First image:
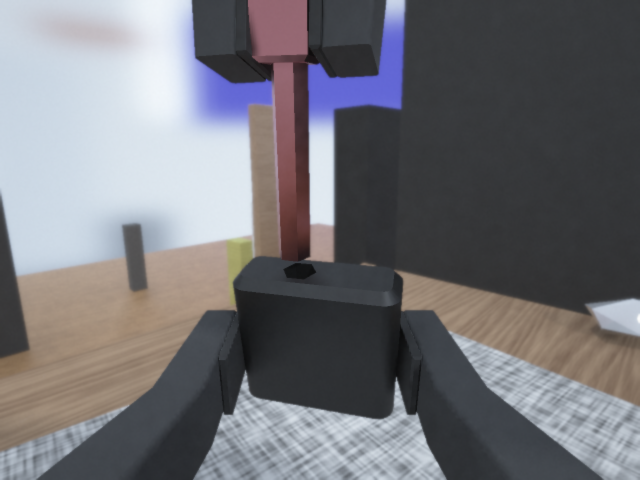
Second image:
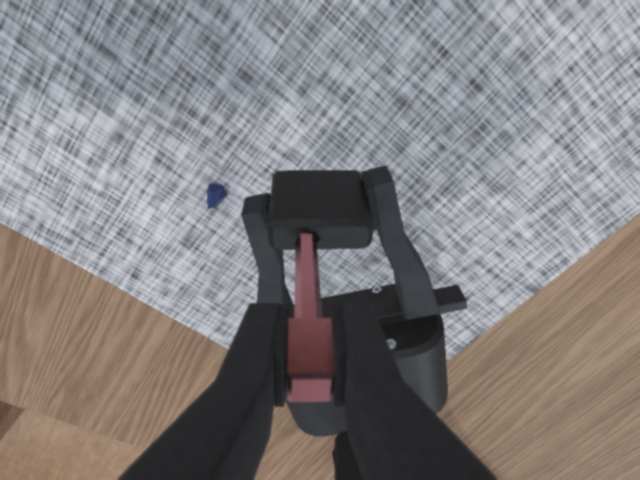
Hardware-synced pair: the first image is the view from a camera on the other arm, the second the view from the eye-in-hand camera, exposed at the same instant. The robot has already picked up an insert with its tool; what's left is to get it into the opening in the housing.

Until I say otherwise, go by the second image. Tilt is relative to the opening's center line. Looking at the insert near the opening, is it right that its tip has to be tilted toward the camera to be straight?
Yes
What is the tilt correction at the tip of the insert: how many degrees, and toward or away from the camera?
5° toward the camera
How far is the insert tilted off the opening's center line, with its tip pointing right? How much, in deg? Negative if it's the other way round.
0
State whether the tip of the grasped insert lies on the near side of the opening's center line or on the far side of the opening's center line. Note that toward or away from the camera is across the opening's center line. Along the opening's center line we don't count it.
Near side
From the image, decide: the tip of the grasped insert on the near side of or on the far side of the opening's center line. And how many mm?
1.5 mm to the near side
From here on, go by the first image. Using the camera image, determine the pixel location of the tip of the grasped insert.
[294, 255]
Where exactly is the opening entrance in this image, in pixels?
[299, 270]
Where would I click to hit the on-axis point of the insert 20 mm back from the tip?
[292, 165]
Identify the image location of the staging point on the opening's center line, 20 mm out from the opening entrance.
[294, 184]
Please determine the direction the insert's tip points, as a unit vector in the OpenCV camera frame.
[0.00, 0.94, 0.35]
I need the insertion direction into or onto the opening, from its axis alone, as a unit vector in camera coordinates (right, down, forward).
[0.03, 0.90, 0.44]
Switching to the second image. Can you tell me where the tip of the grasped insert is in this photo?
[305, 241]
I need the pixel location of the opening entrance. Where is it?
[309, 238]
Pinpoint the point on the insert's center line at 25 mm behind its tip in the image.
[307, 291]
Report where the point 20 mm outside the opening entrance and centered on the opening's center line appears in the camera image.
[311, 280]
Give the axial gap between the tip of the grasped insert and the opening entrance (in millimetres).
3.0
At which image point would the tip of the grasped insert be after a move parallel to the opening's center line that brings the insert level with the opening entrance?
[305, 235]
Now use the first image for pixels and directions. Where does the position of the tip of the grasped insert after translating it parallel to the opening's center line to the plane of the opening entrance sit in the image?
[295, 267]
